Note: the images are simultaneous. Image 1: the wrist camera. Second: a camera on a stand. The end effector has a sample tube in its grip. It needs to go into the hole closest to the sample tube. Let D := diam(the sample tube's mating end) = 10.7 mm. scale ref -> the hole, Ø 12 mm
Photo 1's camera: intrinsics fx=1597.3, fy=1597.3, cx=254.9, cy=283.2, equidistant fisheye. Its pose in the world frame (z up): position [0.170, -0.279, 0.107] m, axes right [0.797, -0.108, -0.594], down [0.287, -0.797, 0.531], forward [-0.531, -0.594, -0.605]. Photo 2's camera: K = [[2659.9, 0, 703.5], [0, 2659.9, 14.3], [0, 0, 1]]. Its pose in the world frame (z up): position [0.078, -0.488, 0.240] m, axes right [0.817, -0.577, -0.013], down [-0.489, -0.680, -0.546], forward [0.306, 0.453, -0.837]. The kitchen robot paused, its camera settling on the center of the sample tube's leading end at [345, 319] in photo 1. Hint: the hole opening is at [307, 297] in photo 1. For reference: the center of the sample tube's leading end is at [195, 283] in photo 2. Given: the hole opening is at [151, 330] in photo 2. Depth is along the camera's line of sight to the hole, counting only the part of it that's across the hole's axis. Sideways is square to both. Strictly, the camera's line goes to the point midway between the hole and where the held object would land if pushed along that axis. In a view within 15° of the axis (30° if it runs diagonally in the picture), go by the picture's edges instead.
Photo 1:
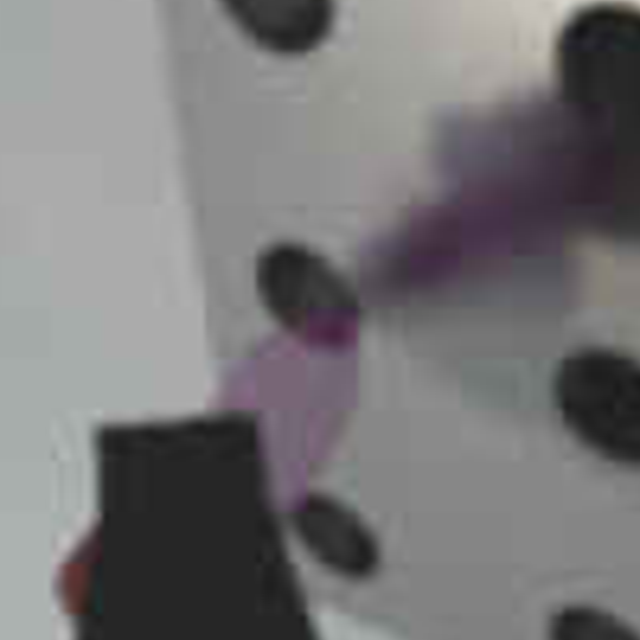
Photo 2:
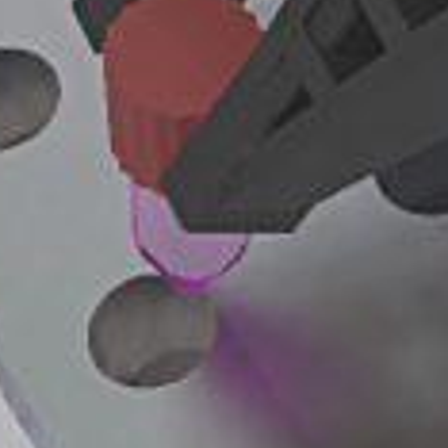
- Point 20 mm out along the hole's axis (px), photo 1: [169, 427]
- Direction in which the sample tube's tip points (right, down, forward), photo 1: [0.46, -0.59, 0.67]
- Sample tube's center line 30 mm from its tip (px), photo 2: [187, 98]
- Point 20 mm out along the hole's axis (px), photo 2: [108, 227]
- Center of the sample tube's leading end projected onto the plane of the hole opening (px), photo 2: [199, 292]
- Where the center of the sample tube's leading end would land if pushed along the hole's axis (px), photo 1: [357, 308]
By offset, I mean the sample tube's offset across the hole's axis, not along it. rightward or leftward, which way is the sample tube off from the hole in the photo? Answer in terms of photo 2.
rightward
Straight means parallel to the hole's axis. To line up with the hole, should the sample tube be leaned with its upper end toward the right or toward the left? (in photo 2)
Its upper end should be leaned toward the left.
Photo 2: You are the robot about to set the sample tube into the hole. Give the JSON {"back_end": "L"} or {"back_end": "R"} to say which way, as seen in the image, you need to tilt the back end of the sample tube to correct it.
{"back_end": "L"}
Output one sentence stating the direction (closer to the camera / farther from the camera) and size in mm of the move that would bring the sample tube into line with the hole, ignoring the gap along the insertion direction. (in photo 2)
Move it 2 mm closer to the camera.
